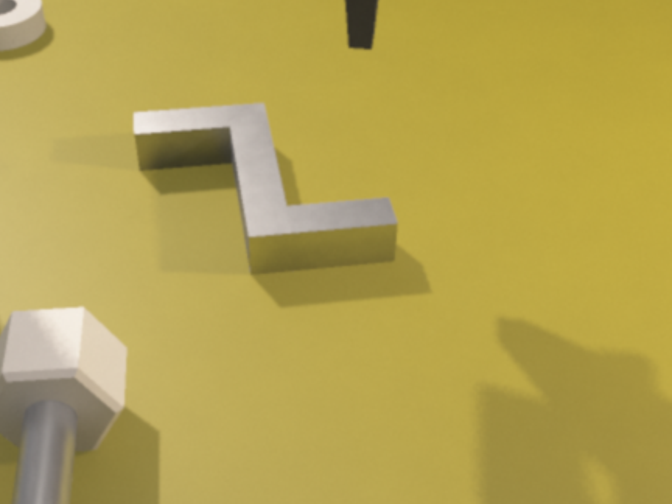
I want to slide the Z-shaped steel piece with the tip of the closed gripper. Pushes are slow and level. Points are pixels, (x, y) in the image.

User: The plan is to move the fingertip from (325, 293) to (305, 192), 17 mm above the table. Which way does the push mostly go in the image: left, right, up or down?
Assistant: up

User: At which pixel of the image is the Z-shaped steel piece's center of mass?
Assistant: (257, 183)

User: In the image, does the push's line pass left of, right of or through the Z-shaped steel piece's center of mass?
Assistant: Right of it

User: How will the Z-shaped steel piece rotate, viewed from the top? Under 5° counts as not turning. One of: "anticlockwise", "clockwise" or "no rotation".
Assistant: anticlockwise
